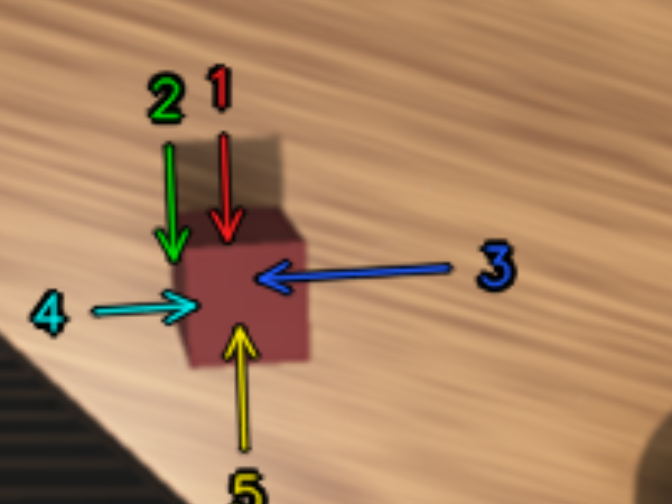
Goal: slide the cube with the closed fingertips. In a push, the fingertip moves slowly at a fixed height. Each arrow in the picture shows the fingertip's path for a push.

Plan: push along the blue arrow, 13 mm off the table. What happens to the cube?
It slides along with almost no turn.

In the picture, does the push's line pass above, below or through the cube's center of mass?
Through it

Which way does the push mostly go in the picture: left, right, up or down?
left

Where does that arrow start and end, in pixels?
From (447, 268) to (260, 279)
